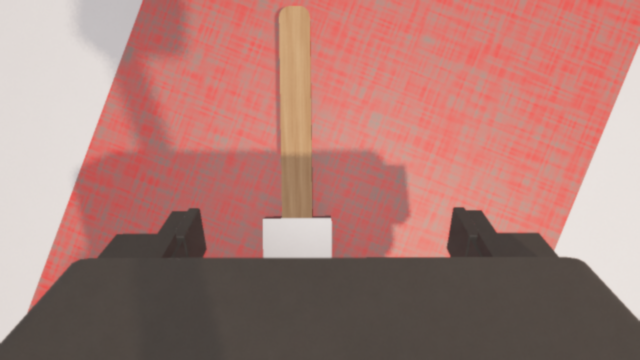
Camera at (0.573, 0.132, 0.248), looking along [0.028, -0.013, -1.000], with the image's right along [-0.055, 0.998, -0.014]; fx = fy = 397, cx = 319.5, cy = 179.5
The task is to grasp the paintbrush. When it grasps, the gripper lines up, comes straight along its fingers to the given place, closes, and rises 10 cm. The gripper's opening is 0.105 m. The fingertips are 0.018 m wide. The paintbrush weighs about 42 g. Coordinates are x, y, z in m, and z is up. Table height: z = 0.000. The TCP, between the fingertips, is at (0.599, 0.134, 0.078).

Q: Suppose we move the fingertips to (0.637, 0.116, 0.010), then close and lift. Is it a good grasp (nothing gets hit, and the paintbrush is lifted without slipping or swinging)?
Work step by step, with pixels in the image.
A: Open fingertips: (206, 273) and (380, 272)
Their height above the table: 0.010 m
Way in: clear.
The fingers overlap it by 0.006 m from their tips.
Width at the pads: 0.039 m
Once gripped, the pads press on it head-on.
Weight: about 42 g
Center of mass: (297, 203)
The pads can hold that.
Answer: Yes

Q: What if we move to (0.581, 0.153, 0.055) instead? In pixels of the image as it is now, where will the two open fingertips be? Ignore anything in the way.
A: (260, 187) and (477, 186)

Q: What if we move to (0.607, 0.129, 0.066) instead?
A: (200, 241) and (429, 240)

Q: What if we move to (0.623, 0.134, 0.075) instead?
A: (203, 281) and (443, 281)

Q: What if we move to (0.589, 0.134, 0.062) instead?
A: (215, 204) and (439, 203)

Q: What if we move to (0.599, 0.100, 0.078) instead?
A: (125, 224) and (369, 223)

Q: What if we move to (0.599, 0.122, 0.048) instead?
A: (199, 218) and (407, 217)

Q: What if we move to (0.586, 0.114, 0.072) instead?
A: (165, 197) and (401, 195)

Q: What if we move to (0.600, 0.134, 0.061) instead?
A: (215, 226) and (437, 225)
